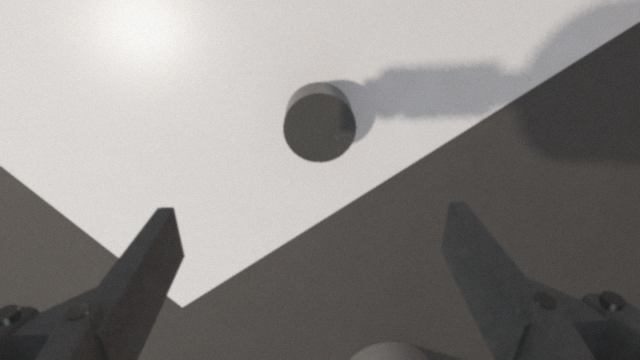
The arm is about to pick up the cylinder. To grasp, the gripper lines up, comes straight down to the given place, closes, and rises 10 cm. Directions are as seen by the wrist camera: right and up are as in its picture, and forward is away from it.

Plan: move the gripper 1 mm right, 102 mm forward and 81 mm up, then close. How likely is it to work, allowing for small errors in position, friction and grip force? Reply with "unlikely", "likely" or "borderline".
unlikely

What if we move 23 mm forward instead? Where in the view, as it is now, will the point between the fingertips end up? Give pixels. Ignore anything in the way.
(314, 221)

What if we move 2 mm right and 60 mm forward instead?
(319, 214)

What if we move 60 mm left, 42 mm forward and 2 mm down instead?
(183, 221)

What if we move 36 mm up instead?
(313, 124)

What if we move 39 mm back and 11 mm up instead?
(310, 205)

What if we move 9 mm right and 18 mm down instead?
(339, 283)

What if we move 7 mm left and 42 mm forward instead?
(299, 218)

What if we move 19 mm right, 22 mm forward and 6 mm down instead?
(360, 237)
